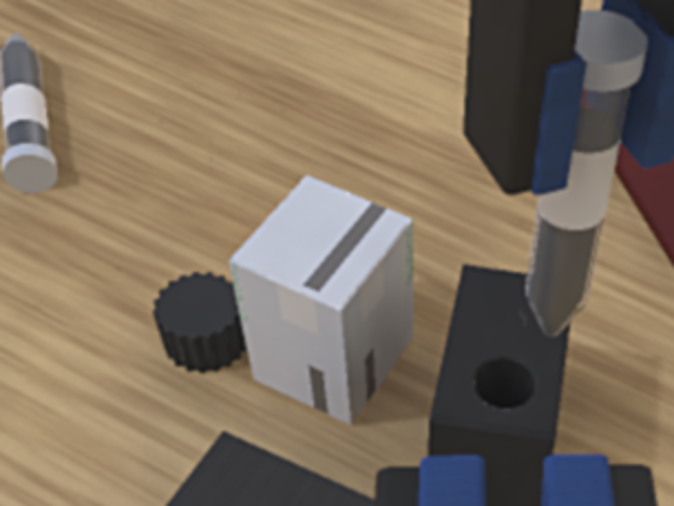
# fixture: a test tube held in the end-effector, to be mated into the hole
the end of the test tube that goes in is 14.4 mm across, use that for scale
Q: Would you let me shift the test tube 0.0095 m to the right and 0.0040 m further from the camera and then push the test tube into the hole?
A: Not yet. That move goes the wrong way. Tilt the test tube's top 4° nearer to the camera, pivoting on its tip. Shift the test tube 0.0095 m to the left and 0.0040 m further from the camera. Then push it straight in.
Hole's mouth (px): (505, 382)
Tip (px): (550, 331)
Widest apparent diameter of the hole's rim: 61 px
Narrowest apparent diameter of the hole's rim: 49 px
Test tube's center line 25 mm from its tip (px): (563, 254)
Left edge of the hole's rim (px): (474, 377)
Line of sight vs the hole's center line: 36°
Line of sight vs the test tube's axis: 43°
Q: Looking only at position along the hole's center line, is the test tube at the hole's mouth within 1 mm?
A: No
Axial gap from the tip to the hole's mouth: 0.0285 m
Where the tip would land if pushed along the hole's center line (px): (538, 399)
